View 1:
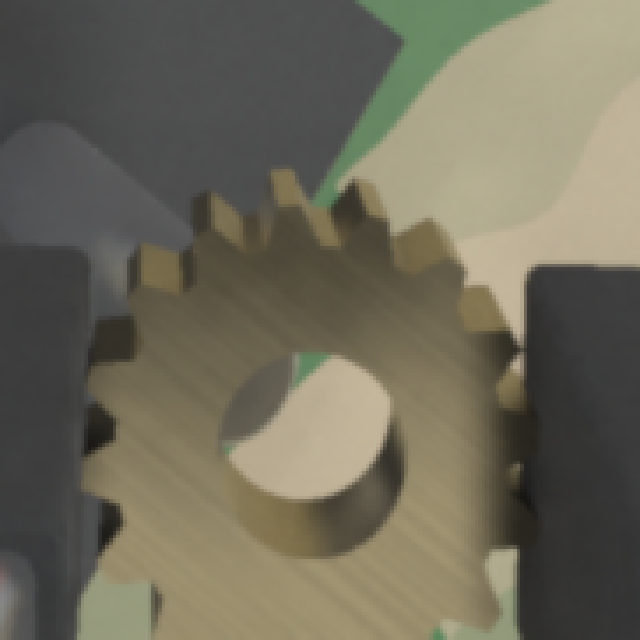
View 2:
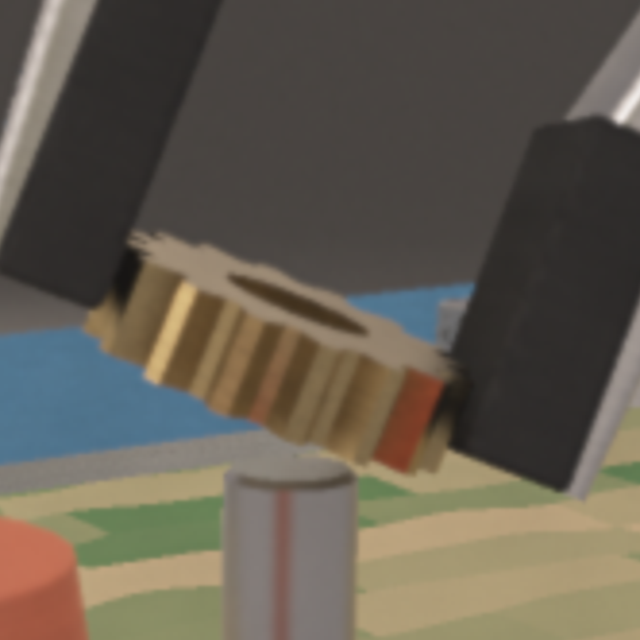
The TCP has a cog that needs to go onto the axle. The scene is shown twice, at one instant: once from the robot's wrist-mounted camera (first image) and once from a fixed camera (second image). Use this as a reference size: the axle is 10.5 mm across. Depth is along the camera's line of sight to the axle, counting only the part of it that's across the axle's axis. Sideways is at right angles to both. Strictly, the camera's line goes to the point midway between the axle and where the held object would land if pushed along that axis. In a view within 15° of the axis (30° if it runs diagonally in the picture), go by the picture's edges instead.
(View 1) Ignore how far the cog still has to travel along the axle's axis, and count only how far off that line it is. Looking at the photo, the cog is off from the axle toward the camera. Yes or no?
No
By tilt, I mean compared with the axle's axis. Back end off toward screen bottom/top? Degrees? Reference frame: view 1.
Toward screen bottom, 14°
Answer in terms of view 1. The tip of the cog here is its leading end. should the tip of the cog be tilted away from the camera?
no
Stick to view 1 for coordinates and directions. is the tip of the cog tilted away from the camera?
yes
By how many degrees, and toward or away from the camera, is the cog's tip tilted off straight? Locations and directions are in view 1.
16 degrees, away from the camera.
